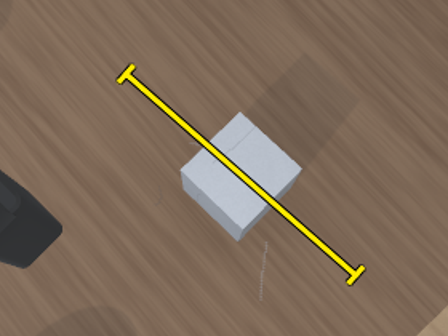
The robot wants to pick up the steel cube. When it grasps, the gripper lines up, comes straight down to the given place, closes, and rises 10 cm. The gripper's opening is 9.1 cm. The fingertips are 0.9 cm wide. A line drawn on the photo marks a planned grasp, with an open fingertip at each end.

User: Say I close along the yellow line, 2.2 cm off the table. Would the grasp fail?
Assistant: No
